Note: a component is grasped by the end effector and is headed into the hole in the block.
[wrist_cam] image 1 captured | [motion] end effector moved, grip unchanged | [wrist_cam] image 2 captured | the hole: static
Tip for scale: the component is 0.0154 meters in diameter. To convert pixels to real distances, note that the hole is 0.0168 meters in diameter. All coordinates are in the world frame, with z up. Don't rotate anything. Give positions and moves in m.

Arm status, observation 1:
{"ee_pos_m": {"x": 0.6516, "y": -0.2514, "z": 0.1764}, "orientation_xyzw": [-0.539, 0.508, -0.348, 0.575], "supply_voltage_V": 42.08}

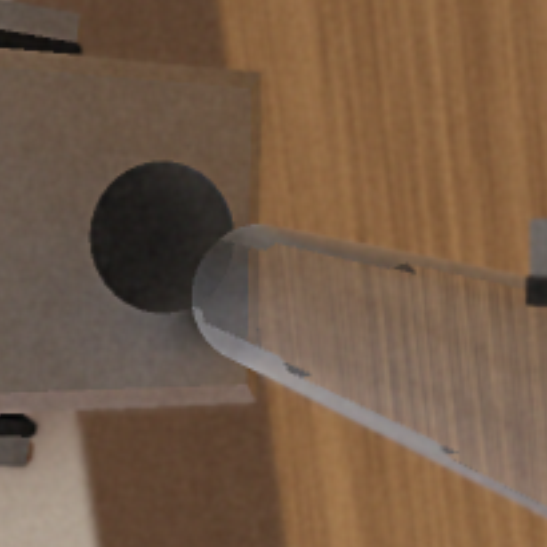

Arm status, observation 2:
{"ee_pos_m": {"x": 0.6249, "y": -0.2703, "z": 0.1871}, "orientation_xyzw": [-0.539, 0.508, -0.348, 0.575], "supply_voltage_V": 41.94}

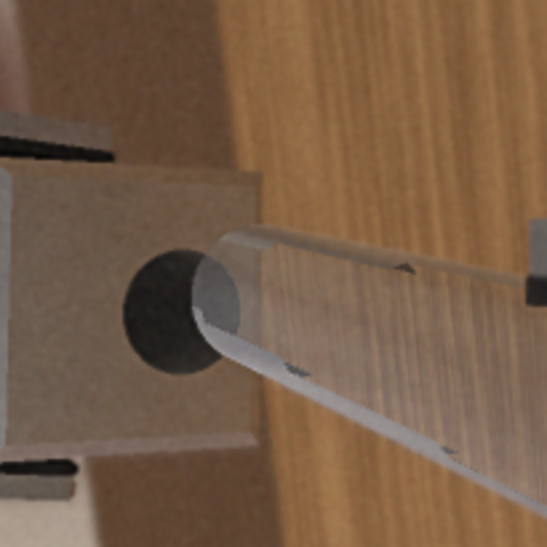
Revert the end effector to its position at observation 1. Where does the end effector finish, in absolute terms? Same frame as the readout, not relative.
{"x": 0.6516, "y": -0.2514, "z": 0.1764}

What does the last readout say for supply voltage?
41.94 V
